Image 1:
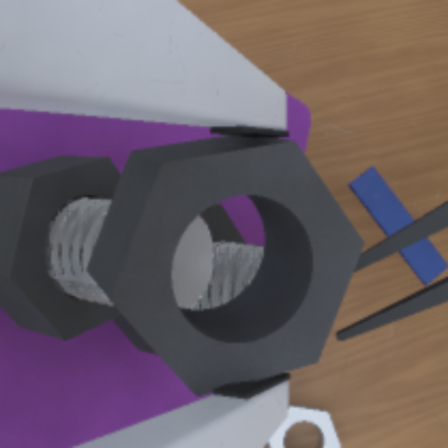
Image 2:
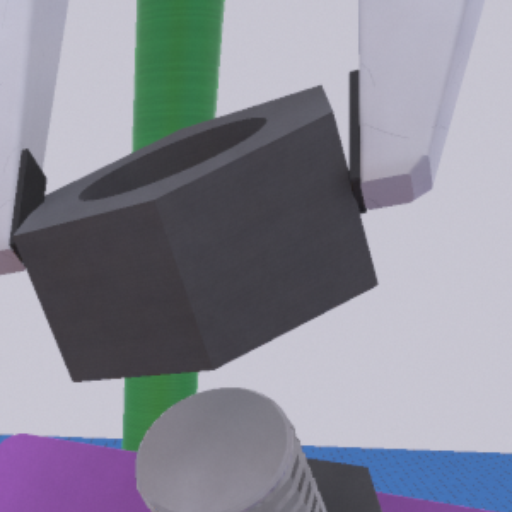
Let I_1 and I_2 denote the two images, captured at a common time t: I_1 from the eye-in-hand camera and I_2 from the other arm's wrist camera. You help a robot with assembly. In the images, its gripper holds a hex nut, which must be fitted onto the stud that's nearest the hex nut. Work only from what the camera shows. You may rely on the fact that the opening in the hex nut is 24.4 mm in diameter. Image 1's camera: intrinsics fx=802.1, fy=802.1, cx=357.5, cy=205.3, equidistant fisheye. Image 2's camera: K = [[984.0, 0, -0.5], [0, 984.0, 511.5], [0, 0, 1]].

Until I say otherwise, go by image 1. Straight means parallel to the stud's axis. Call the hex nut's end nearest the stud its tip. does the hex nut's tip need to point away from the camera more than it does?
no
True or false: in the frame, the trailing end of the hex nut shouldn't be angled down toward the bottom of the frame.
True
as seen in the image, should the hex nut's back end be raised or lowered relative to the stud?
it should be raised.
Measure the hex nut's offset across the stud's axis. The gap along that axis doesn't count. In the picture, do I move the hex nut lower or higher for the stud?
Move it lower in the picture.
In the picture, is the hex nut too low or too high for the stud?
It's too high in the picture.
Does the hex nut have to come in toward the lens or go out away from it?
out
